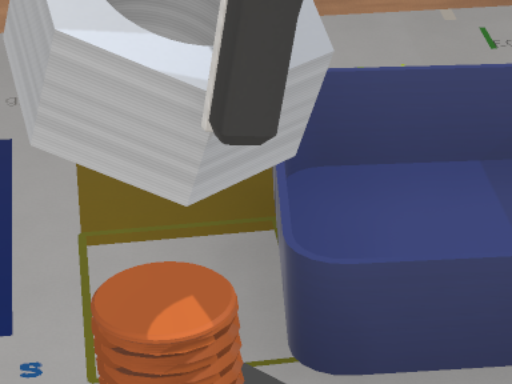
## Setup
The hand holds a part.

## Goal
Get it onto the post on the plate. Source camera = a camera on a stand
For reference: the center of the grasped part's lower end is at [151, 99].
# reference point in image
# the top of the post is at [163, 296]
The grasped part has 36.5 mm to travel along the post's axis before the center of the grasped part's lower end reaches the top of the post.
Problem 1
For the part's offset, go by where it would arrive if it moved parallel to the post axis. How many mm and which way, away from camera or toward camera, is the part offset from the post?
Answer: 3.6 mm toward the camera.

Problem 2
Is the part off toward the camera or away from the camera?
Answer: toward the camera

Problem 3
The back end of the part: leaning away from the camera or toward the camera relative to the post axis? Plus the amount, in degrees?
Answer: toward, 15°

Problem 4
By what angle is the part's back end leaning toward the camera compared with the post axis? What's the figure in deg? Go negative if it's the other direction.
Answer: 15

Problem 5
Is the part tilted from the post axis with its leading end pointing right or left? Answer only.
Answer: left
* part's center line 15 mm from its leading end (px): [173, 18]
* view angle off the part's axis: 51°
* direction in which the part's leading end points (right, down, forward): [-0.38, 0.62, 0.69]
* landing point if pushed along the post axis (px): [172, 308]
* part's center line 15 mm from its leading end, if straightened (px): [141, 1]
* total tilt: 22°
